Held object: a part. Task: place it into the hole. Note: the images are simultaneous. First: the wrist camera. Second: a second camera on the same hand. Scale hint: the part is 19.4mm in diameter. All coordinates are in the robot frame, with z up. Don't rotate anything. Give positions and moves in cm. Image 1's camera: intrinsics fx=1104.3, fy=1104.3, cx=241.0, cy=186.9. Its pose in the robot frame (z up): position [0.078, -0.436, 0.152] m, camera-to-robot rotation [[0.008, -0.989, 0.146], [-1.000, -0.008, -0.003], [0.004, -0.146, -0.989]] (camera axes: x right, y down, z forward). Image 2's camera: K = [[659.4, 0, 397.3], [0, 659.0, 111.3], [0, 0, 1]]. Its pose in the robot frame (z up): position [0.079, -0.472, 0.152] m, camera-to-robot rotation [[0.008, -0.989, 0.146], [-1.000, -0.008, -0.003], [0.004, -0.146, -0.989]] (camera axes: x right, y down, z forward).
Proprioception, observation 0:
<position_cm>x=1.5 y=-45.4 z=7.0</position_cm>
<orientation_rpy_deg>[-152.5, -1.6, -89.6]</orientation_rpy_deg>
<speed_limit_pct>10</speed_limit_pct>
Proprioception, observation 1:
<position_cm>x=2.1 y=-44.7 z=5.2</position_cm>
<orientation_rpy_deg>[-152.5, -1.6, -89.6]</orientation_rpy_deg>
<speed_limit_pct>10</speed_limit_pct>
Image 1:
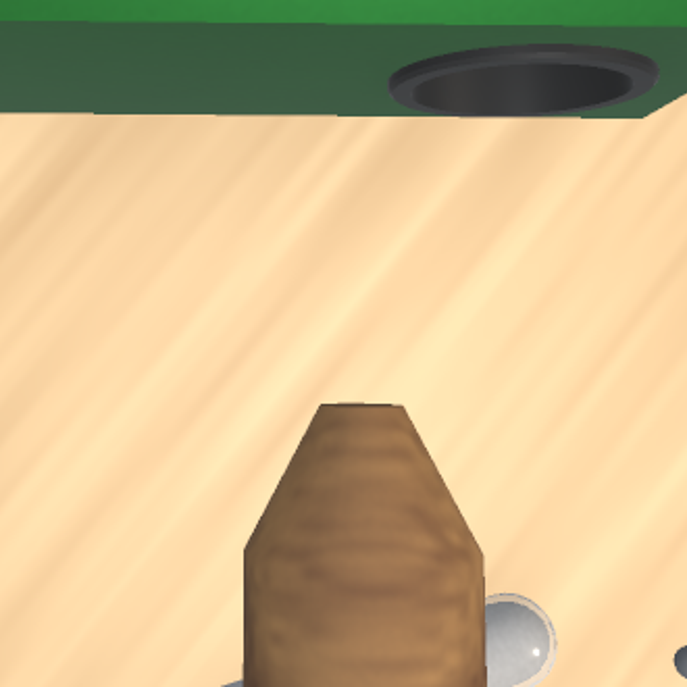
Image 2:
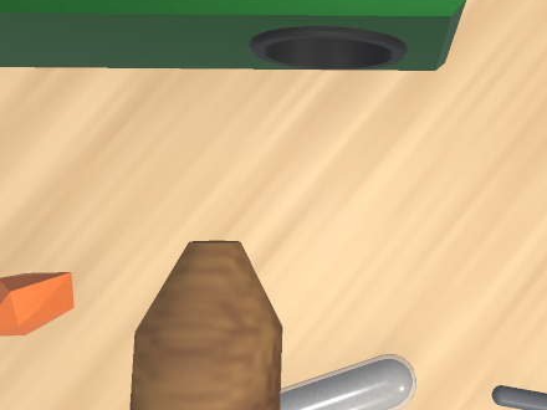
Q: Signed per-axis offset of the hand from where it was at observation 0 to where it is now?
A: x=0.6 y=0.7 z=-1.8
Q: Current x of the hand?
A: 2.1 cm
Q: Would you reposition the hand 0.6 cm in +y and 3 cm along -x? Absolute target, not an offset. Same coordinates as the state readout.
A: x=-0.9 y=-44.1 z=5.2
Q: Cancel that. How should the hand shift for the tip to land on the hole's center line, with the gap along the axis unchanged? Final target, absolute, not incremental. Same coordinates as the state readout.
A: x=2.1 y=-46.2 z=4.8
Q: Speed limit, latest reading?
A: 10%
